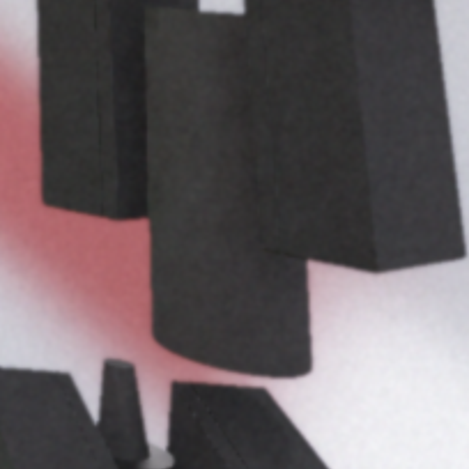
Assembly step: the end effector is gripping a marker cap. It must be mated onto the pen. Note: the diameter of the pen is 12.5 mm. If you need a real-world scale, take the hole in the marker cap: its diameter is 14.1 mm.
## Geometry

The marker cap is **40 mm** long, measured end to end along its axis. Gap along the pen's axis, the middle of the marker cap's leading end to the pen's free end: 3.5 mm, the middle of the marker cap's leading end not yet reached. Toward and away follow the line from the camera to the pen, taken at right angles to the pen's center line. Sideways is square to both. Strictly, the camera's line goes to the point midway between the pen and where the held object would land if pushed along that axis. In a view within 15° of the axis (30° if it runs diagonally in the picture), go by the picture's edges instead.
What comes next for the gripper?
Move the marker cap 12.3 mm left and 1.2 mm away from the camera. Then push it straight on.
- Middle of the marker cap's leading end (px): x=229, y=352
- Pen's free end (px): x=118, y=362
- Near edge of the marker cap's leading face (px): x=234, y=374
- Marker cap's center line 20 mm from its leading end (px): x=223, y=174
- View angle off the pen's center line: 76.0 degrees
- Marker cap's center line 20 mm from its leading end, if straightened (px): x=217, y=173
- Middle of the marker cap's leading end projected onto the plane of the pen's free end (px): x=231, y=385
